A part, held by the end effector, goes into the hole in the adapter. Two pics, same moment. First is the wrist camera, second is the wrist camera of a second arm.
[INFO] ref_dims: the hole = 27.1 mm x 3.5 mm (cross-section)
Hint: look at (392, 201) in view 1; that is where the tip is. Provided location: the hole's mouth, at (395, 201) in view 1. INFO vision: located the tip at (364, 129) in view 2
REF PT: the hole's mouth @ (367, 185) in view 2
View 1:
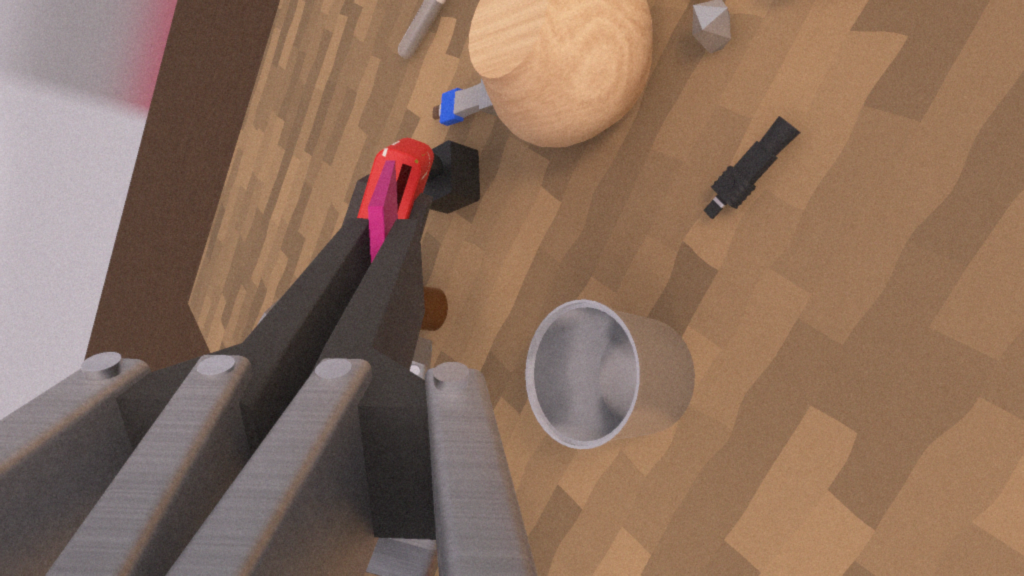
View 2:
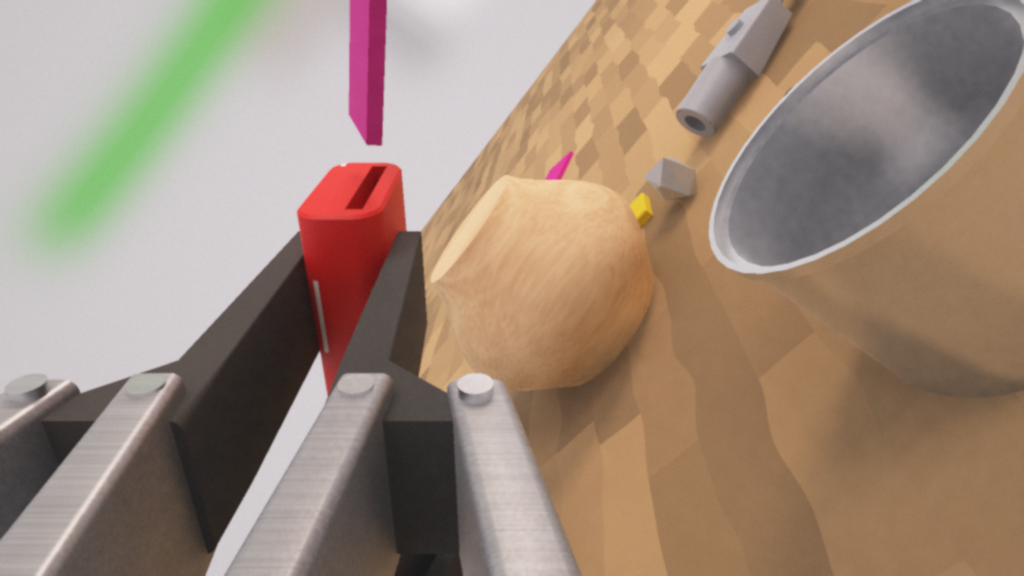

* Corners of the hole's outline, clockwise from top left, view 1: (402, 163), (412, 166), (389, 239), (380, 235)
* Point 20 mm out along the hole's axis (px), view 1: (386, 212)
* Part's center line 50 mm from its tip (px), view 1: (386, 233)
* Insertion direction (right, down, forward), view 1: [-0.02, -0.30, 0.95]
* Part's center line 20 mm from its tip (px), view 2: (366, 23)
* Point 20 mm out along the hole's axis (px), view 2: (356, 86)
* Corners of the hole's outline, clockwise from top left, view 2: (371, 166), (387, 166), (362, 209), (344, 209)
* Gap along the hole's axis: 11.1 mm
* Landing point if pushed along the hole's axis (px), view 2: (369, 182)
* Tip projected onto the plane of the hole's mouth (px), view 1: (397, 195)
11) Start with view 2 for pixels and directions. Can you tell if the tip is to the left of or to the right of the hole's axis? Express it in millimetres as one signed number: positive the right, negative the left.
0.5
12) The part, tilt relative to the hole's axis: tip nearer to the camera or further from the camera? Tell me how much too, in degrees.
Nearer, 1 degree
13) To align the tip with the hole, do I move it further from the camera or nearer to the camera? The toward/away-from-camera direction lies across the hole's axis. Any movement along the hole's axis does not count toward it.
Nearer
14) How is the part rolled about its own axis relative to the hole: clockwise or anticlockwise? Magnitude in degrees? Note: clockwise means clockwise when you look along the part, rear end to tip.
Anticlockwise, 19 degrees
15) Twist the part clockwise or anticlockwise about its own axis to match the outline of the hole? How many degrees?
Clockwise, 19 degrees
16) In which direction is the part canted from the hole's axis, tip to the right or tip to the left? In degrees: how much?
Left, 7 degrees
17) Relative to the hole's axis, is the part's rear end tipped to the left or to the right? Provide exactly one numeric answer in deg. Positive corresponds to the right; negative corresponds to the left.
7
